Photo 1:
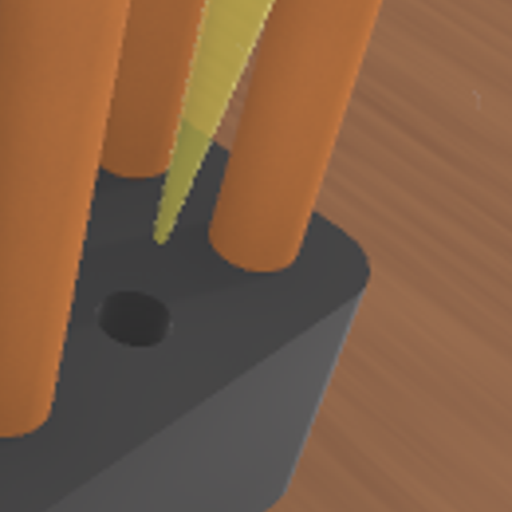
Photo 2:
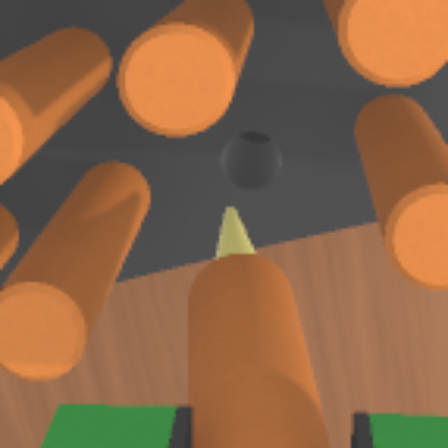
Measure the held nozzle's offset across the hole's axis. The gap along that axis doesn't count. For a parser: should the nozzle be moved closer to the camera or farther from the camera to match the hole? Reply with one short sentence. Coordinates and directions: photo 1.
It should be moved farther from the camera.
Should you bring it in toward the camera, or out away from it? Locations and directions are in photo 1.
Out away from it
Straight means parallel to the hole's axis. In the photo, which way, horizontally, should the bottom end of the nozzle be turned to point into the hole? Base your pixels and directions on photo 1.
Right
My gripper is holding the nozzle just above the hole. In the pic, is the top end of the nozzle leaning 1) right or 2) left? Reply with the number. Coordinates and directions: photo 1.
1
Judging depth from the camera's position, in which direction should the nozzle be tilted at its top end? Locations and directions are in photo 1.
Toward the camera's position
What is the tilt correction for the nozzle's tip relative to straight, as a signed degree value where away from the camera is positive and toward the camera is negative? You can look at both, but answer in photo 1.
+3°
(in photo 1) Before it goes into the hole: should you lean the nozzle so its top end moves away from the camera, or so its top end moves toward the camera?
toward
